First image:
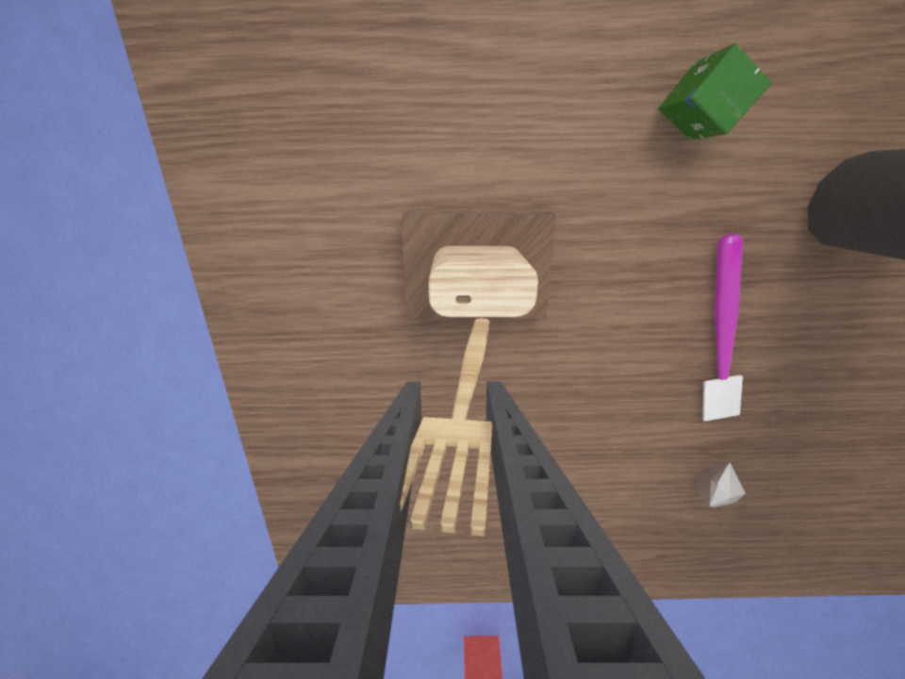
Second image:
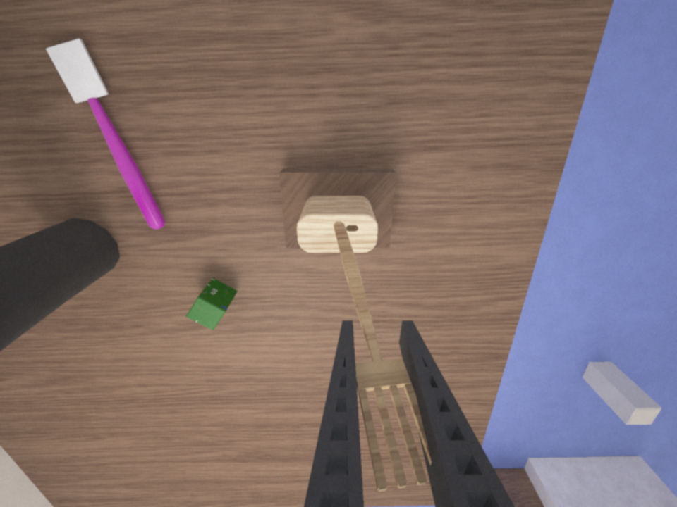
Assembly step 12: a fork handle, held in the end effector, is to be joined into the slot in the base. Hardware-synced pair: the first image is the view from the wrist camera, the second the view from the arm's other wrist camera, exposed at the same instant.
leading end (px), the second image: (338, 222)
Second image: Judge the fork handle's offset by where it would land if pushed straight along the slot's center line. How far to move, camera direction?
9.3 mm away from the camera.
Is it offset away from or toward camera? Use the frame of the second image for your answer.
Toward
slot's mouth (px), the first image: (463, 299)
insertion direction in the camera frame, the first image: [0.00, -0.39, 0.92]
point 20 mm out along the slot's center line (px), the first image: (464, 310)
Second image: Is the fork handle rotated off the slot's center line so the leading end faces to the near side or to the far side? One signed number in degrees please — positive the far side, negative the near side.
-7
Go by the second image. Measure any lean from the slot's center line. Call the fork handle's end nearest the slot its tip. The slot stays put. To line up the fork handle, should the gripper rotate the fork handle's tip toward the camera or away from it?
Rotate the tip 7° away from the camera.
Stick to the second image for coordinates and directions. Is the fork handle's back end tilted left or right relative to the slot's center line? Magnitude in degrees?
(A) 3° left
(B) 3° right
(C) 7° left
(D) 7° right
D
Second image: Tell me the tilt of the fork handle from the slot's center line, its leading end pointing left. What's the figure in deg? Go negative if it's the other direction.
7
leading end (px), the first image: (482, 320)
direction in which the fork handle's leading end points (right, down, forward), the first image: [0.13, -0.28, 0.95]
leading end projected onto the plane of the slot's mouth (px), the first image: (481, 313)
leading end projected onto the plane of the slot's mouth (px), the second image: (338, 217)
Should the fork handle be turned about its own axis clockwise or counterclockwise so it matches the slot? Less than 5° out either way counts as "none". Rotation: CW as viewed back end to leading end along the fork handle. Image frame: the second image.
none
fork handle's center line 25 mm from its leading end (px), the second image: (343, 239)
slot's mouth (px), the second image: (352, 228)
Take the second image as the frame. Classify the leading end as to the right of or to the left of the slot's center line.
left
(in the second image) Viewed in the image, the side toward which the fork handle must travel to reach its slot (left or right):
Right
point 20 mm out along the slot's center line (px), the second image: (353, 238)
